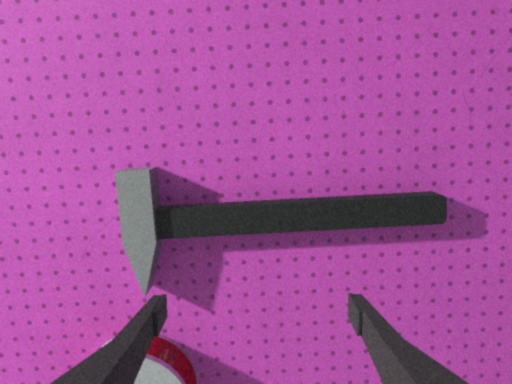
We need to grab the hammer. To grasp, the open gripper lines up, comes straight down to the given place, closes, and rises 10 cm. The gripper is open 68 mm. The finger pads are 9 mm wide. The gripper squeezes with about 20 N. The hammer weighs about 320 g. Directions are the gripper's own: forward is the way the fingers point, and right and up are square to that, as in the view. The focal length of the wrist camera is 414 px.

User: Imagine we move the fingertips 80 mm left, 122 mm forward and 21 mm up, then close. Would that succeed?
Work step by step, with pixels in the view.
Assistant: Open fingertips: [85, 197] and [187, 196]
Their height above the table: 26 mm
Way in: clear.
Between the pads: nothing. They close 3 mm short of it.
Answer: No.

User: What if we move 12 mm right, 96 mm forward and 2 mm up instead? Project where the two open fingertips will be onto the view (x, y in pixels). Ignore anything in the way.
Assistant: [221, 234] and [333, 233]

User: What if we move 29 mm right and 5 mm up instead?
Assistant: [242, 292] and [424, 291]
